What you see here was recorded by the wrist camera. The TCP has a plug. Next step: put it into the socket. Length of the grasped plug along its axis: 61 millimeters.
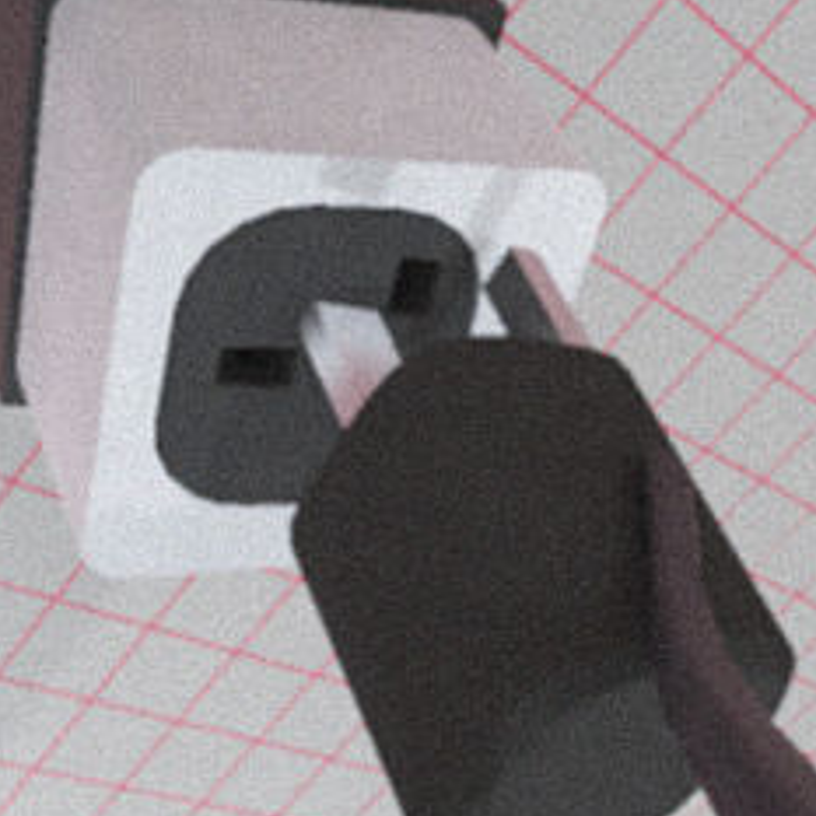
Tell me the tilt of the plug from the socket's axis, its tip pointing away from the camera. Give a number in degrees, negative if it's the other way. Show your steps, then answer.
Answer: If it were straight, the plug would be seen about 42° from end-on
It's seen about 50° from end-on
Its tail end leans 50 - 42 = 8° farther from the camera, so its tip points closer to the camera
Final answer: -8

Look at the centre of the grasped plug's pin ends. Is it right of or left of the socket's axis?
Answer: right

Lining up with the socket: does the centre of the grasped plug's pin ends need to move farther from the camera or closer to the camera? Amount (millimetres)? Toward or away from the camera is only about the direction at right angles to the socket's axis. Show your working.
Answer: Tip at x=392, y=326, socket at x=319, y=366
Gap along the axis ≈ 7.4 mm
Pushed straight in, it lands at x=369, y=288
Its miss has a component of 42.5 px closer to the camera
Scale that way ≈ 6.64 px/mm
Offset = 42.5 / 6.64 = 6.4 mm
Final answer: farther, 6.4 mm

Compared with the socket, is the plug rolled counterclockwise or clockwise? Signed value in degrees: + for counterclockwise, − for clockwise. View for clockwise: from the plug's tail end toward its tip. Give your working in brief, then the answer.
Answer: Across its tip, its midline runs from x=336, y=414 to x=454, y=230
Matched to the socket, that would run from x=358, y=415 to x=430, y=227
So it's rolled about 12° clockwise
Final answer: -12

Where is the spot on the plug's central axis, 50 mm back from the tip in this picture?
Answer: x=571, y=685

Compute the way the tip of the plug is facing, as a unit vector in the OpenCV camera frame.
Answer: [-0.39, -0.79, 0.47]

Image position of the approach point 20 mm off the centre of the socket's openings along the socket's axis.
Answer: x=378, y=474

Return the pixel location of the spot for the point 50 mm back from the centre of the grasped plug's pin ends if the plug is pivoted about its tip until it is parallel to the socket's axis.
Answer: x=579, y=638
